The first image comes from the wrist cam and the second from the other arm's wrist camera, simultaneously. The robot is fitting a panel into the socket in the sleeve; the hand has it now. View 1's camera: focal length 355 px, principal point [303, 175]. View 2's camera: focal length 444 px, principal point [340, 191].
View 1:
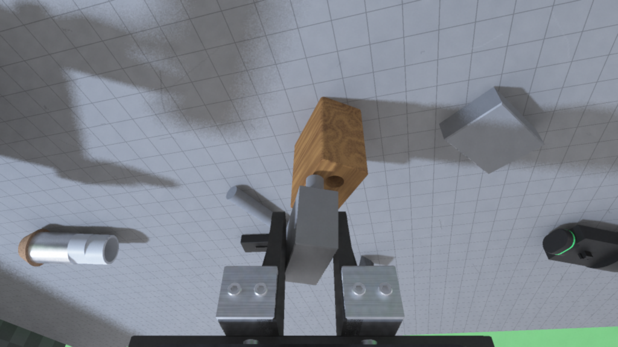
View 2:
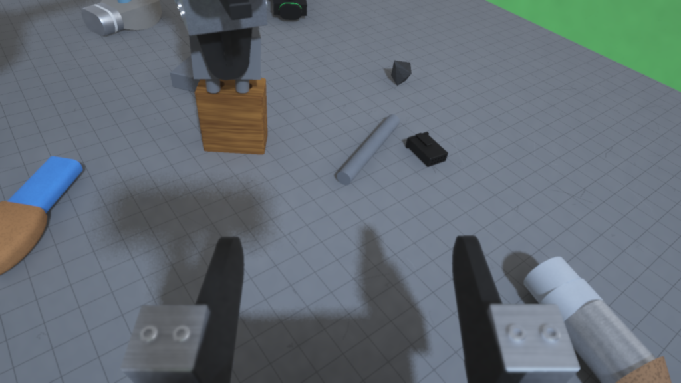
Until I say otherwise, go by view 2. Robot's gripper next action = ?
Tilt the panel's rear end 2° left, pivoting on its tip. Twist it 11° clockwise, as seen from its rear end. Move the panel 2.1 mm right and 7.7 mm farther from the camera. Then slide it straight in.
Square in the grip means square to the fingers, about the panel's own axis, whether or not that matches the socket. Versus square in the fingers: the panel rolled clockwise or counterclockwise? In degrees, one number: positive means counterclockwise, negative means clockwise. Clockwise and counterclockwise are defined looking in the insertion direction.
-12
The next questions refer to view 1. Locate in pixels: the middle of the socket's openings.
[326, 192]
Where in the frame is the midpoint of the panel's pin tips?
[311, 189]
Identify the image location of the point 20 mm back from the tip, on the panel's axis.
[309, 228]
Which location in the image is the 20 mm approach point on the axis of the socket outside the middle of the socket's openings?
[327, 229]
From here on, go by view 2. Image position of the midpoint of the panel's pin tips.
[228, 90]
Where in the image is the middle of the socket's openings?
[231, 85]
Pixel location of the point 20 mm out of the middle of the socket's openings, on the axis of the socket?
[228, 53]
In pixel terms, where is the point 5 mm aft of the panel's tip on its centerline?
[227, 82]
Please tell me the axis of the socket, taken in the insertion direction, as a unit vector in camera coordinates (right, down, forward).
[-0.09, 0.71, 0.69]
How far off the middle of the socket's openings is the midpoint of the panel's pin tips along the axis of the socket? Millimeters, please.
1.5 mm
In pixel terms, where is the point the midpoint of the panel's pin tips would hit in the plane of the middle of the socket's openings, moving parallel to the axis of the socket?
[228, 92]
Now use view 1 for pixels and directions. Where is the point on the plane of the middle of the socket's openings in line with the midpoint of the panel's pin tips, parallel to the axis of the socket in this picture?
[311, 187]
